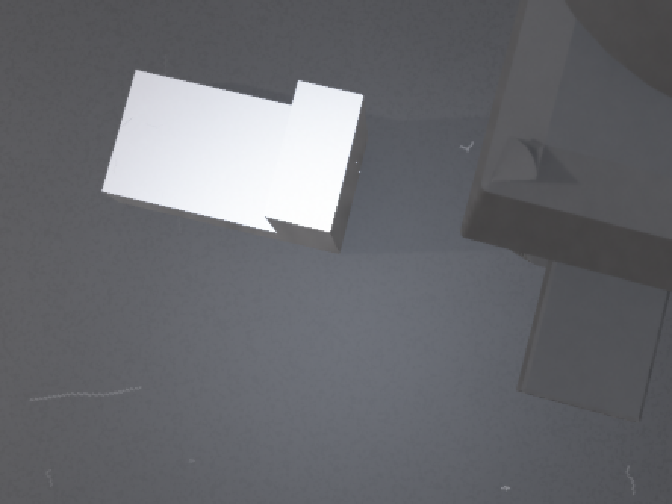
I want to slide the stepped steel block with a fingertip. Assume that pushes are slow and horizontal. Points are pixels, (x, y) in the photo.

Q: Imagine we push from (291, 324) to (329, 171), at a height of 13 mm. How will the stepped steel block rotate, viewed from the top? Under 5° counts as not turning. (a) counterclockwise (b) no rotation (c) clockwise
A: a
